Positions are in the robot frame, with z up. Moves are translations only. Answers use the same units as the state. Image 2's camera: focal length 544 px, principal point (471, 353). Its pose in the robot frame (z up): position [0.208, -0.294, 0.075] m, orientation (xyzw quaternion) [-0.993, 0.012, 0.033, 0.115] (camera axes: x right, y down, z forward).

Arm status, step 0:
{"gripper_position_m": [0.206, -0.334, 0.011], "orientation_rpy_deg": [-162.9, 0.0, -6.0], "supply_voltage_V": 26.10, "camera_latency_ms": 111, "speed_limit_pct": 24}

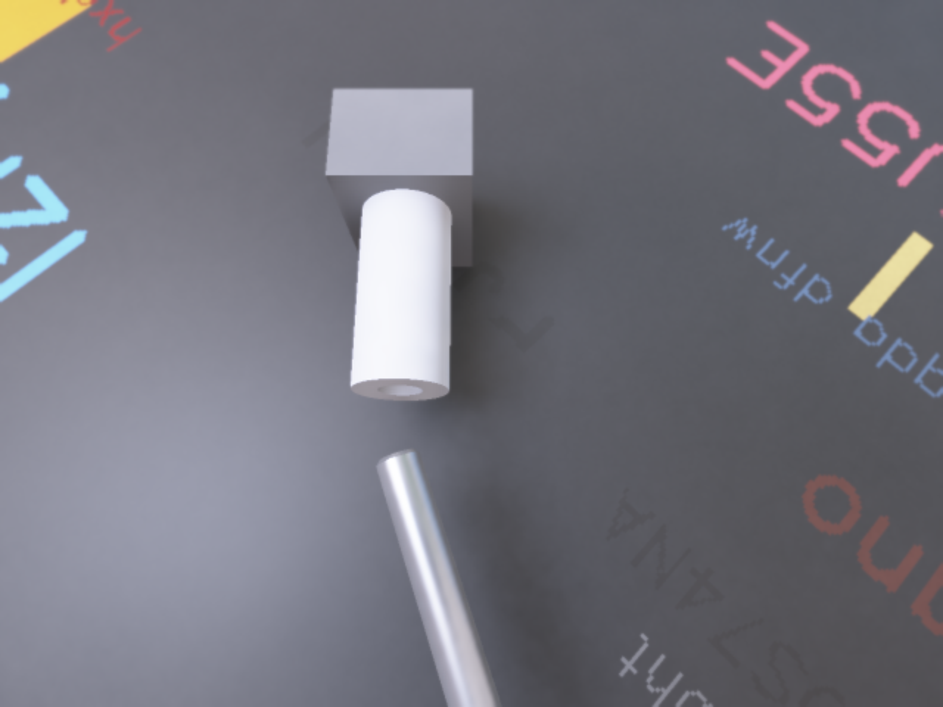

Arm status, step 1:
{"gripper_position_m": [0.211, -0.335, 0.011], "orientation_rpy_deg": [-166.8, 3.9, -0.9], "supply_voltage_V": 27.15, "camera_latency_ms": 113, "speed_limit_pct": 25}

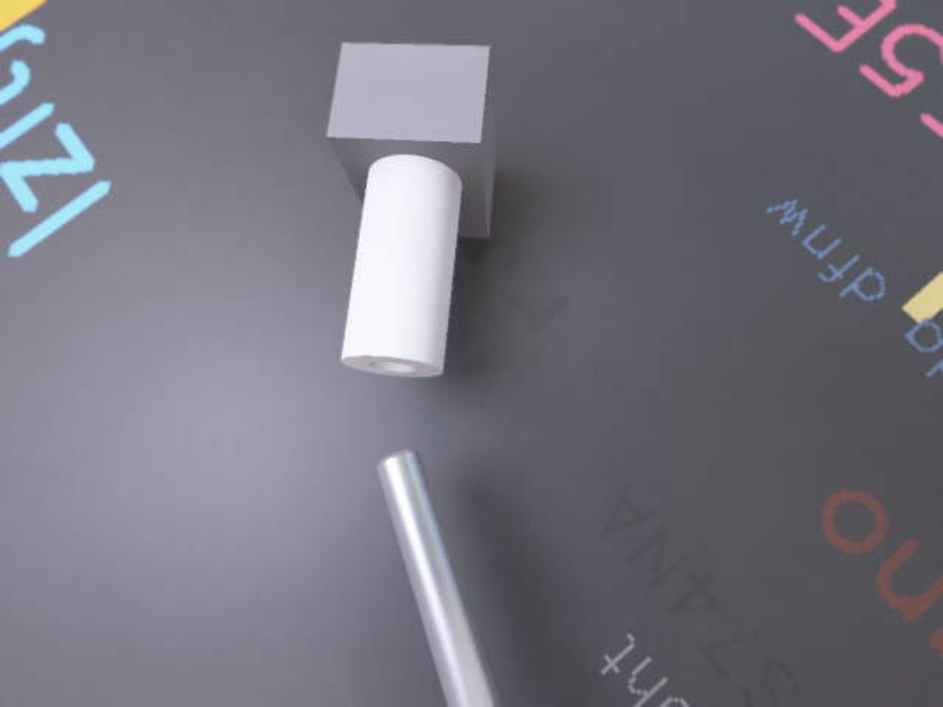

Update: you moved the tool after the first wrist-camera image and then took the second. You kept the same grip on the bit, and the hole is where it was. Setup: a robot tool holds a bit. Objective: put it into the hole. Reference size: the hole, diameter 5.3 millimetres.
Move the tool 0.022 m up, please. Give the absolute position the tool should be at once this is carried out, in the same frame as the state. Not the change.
[0.211, -0.335, 0.033]

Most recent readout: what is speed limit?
25%

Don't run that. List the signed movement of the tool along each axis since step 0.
[0.005, -0.001, 0.000]
